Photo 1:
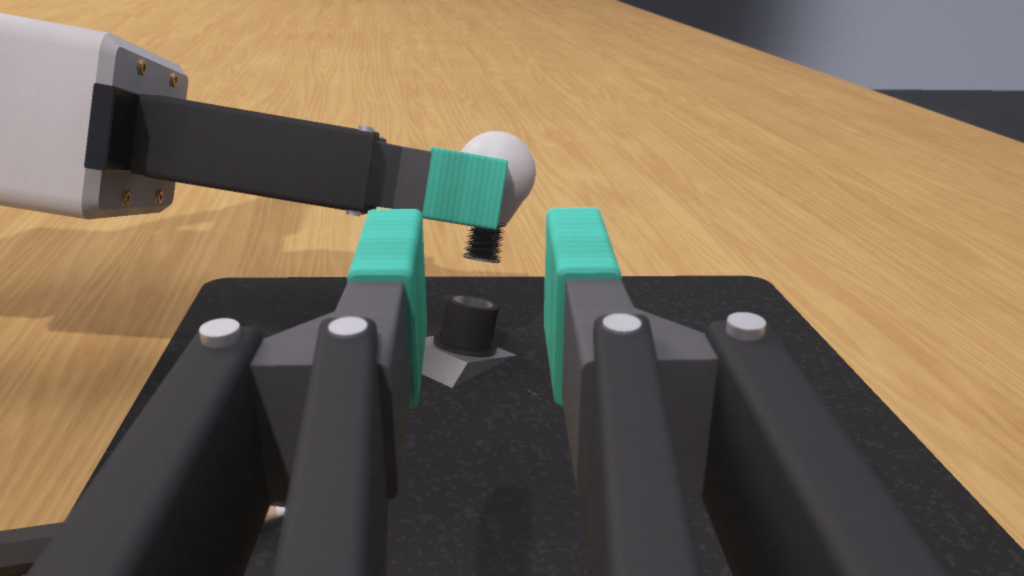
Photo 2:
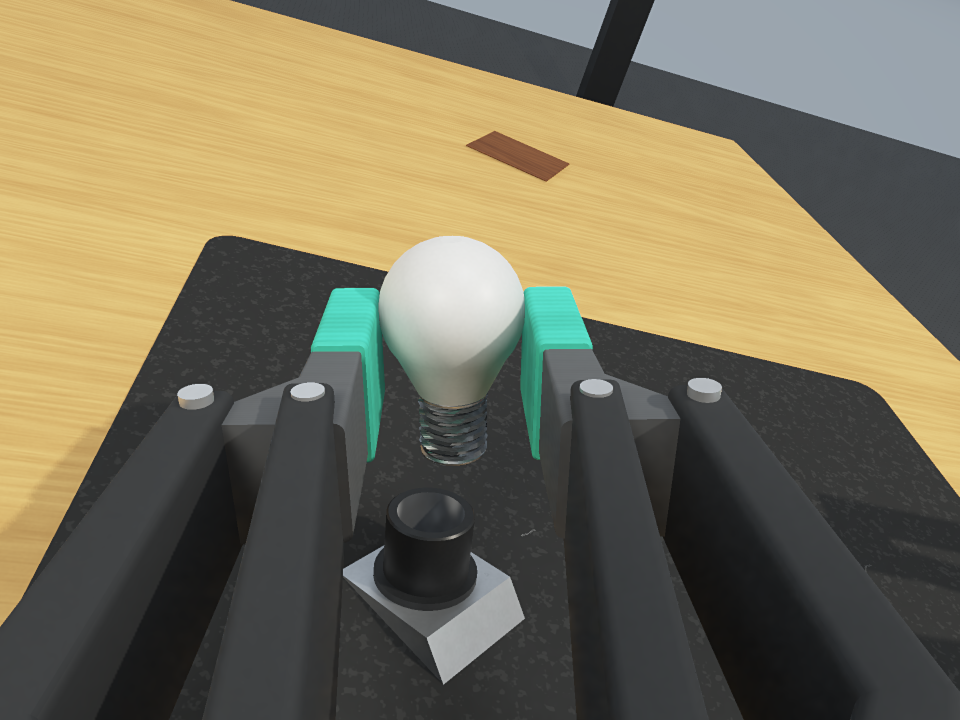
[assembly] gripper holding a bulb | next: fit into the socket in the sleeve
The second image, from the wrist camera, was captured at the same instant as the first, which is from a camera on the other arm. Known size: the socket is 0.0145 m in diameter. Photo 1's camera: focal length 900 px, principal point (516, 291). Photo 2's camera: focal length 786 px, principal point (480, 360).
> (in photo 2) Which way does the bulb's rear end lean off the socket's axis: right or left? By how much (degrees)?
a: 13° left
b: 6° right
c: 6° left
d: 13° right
c
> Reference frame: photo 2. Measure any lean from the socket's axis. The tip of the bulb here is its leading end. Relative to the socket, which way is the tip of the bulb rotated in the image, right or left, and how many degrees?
Right, 6 degrees
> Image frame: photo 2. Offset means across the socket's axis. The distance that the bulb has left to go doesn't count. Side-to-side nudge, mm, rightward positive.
-3.4 mm
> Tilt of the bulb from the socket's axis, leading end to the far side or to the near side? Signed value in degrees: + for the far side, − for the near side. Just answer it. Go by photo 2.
1
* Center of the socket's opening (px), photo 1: (473, 301)
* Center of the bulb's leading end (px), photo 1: (481, 259)
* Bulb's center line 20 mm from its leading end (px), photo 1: (490, 202)
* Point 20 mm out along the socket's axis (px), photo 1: (483, 246)
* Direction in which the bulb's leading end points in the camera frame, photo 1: [-0.17, 0.98, 0.10]
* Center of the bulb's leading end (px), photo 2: (453, 449)
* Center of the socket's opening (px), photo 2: (431, 511)
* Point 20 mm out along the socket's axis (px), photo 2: (438, 430)
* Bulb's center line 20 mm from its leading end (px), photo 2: (452, 361)
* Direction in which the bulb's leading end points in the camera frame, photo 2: [-0.01, 0.90, 0.44]
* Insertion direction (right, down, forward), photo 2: [-0.10, 0.91, 0.41]
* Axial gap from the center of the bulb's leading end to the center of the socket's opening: 15.9 mm
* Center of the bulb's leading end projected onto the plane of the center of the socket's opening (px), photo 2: (446, 512)
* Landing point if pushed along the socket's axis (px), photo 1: (473, 303)
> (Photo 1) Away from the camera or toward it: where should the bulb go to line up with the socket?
Away from it
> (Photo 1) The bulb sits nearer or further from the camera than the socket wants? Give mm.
Nearer, 3.4 mm.
